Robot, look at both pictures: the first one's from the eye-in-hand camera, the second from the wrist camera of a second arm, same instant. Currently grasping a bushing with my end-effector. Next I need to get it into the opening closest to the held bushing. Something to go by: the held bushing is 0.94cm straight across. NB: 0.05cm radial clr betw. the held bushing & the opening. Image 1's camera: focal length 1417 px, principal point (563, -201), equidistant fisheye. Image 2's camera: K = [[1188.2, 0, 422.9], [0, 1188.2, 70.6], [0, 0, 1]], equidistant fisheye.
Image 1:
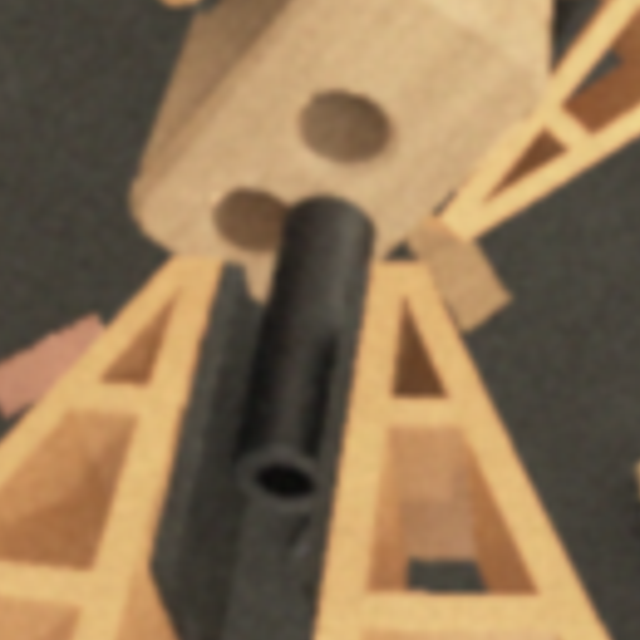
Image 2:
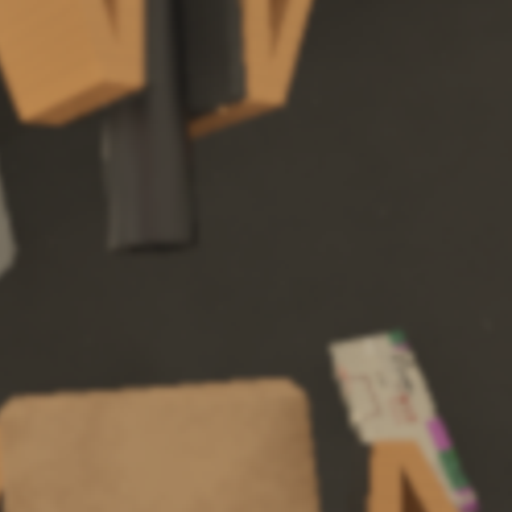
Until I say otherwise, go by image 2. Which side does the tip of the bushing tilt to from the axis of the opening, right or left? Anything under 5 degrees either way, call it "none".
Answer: none
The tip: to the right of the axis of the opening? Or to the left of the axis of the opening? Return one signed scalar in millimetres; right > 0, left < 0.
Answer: -0.4
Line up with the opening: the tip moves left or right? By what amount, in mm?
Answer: 0.4 mm right
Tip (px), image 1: (329, 229)
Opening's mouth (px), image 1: (342, 134)
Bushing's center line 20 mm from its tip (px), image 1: (302, 379)
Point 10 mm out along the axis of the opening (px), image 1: (331, 196)
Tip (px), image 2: (154, 248)
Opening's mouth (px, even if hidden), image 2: (169, 391)
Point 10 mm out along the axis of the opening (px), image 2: (161, 295)
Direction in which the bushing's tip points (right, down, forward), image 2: [0.11, 0.96, -0.26]
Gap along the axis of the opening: 15.0 mm
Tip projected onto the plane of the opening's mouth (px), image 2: (166, 391)
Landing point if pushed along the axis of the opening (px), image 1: (346, 134)
